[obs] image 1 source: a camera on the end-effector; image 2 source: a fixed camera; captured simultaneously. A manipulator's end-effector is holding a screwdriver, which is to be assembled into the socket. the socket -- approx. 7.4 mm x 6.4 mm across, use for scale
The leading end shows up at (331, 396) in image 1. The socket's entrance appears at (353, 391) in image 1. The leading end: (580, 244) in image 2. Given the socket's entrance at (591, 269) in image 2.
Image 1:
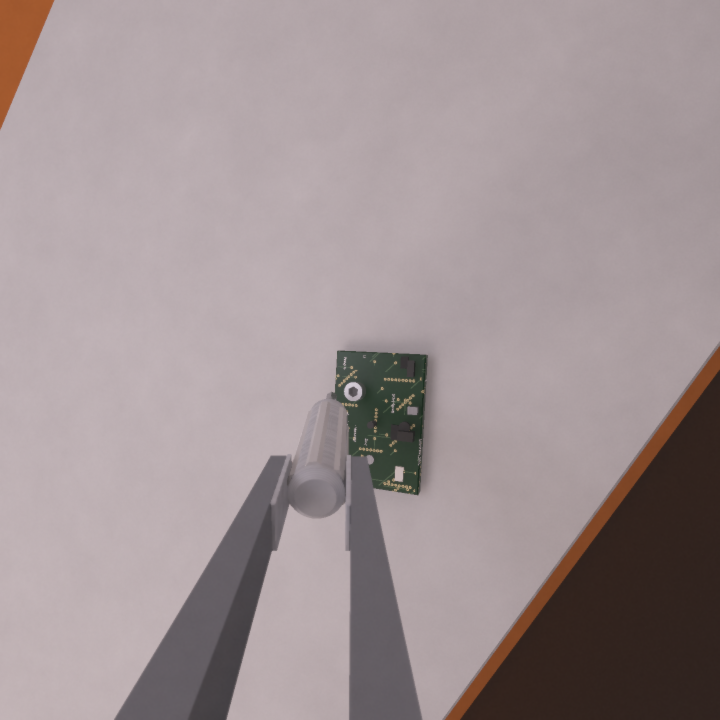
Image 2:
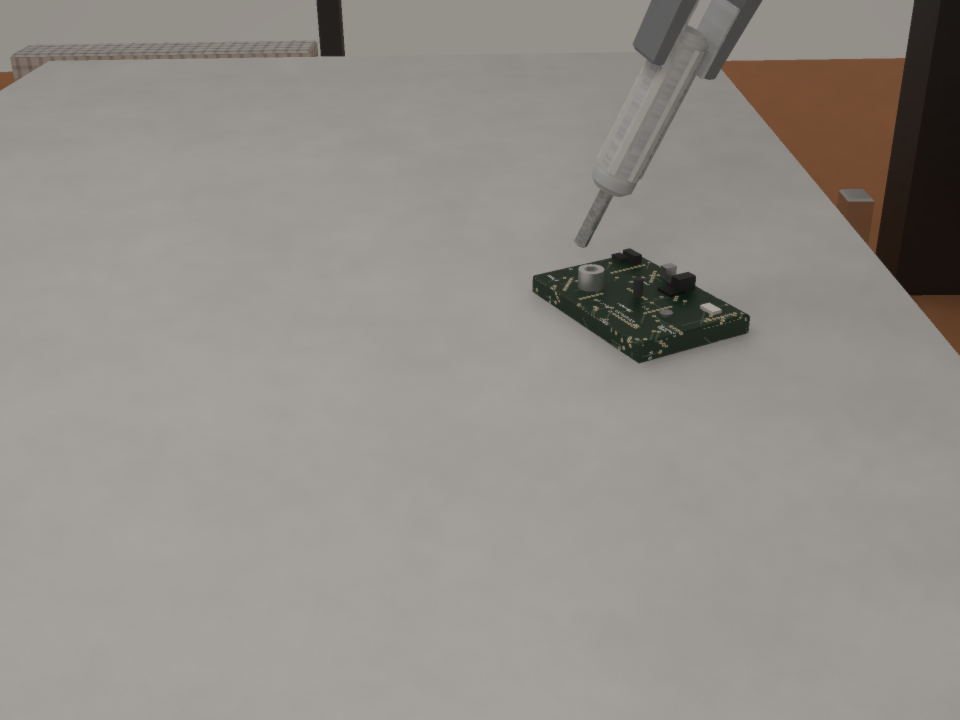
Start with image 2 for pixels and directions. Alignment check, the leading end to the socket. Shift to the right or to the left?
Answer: right
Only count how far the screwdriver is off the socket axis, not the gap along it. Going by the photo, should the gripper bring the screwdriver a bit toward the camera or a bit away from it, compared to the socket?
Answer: A bit away from the camera, 7.4 mm.
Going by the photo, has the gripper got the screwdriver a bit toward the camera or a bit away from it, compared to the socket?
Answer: A bit toward the camera, 7.4 mm.
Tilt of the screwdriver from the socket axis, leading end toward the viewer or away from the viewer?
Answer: away
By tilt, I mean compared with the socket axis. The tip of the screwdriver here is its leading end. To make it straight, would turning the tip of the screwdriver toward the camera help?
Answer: Yes
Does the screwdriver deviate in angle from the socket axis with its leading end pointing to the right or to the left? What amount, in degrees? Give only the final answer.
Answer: 24° left
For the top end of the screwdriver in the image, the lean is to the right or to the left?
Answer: right
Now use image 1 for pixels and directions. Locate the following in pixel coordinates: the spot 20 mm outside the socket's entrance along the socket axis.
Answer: (342, 393)
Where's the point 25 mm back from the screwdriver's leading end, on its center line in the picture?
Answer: (329, 410)
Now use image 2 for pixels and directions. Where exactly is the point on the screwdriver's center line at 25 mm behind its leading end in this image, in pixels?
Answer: (603, 199)
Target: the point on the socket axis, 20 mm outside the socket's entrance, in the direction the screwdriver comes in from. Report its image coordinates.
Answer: (592, 230)
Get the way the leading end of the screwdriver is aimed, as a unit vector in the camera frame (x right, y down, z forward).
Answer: [-0.39, 0.79, 0.48]
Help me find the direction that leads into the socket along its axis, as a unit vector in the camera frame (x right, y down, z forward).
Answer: [0.02, 0.89, 0.45]
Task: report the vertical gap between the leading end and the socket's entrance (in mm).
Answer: 15.4
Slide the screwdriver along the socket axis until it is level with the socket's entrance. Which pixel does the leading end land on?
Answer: (579, 274)
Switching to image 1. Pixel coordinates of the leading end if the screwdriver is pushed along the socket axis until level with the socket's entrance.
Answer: (340, 395)
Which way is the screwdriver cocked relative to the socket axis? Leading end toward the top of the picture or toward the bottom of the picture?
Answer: up
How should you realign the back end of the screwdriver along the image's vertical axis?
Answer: Tilt it up
